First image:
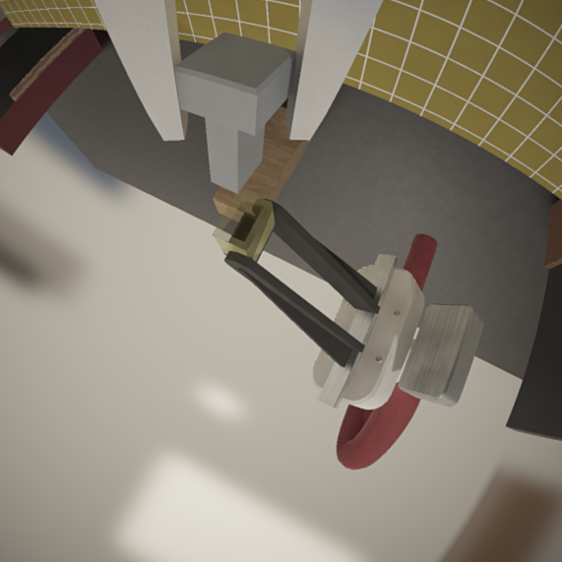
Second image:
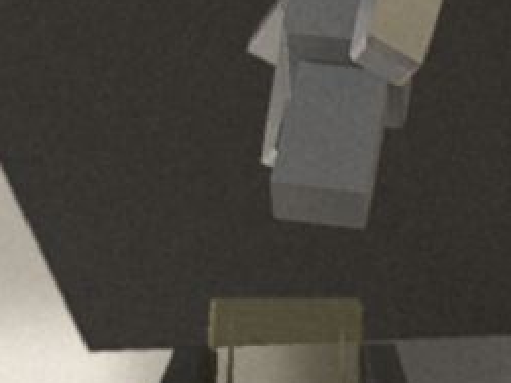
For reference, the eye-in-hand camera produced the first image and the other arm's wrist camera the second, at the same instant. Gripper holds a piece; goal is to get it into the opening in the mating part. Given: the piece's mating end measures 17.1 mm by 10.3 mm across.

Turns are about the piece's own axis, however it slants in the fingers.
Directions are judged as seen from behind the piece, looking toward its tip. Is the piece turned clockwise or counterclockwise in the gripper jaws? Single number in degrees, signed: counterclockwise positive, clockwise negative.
-30
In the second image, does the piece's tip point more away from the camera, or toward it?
Toward
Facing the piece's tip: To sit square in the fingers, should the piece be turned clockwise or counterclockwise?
Clockwise
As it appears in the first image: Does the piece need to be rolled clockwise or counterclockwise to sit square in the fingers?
Counterclockwise
